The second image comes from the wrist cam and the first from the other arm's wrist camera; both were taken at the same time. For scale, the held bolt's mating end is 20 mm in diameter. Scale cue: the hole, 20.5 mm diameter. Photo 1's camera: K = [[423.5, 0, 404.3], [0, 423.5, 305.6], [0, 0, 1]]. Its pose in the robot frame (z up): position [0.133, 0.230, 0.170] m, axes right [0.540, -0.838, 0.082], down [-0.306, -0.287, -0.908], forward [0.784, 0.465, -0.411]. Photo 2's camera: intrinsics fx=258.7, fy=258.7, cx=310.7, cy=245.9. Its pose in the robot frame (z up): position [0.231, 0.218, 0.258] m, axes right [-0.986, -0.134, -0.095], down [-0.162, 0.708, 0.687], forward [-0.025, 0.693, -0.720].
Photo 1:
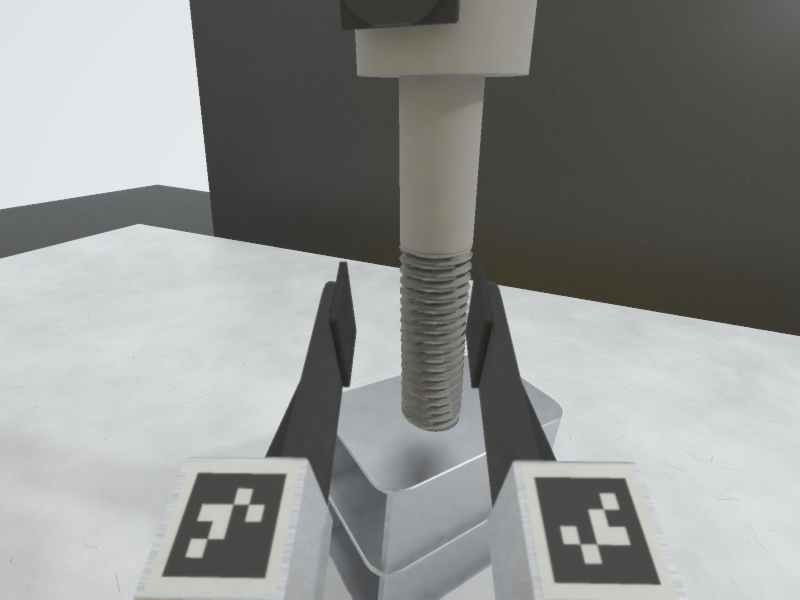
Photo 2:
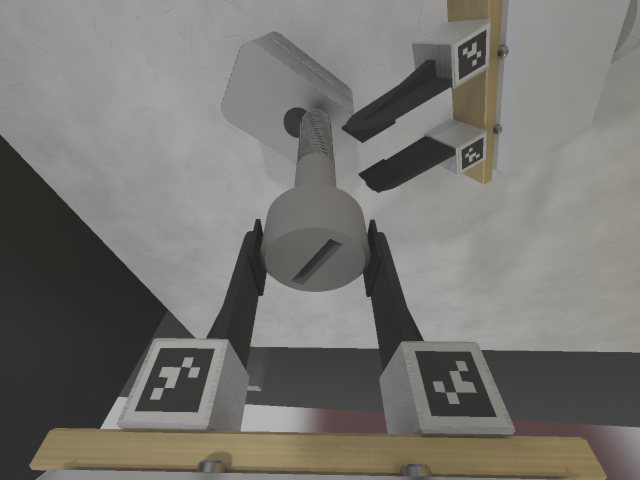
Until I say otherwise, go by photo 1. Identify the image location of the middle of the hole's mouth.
(431,412)

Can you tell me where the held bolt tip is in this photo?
(430,410)

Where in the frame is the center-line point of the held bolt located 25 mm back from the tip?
(432,346)

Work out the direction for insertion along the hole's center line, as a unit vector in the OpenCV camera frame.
[-0.08, 0.91, 0.41]

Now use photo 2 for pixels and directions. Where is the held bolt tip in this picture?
(315,124)

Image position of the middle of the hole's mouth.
(297,123)

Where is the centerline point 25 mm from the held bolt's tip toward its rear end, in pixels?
(315,142)

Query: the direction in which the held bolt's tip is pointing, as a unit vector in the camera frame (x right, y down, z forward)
[0.01, -0.73, 0.68]

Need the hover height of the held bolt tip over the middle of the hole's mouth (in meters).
0.0119

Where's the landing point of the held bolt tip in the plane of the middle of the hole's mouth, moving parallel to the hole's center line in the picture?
(317,118)

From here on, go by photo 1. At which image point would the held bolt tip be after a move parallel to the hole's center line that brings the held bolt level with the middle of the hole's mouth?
(427,438)

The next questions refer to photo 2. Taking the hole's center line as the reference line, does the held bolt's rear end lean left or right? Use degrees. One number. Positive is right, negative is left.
5.4

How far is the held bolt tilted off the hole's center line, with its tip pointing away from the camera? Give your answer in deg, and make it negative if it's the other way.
-1.6

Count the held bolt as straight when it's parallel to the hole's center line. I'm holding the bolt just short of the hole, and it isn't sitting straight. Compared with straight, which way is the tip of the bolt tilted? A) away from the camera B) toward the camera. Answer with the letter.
B

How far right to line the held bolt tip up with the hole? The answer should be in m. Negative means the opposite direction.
-0.0116

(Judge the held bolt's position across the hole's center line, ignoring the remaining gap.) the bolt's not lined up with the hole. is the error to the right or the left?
to the right

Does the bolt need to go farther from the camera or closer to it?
Farther from the camera, by 7.7 mm.

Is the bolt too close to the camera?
Yes.

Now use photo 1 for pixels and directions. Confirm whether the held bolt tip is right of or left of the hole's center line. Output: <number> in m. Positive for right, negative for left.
-0.0005
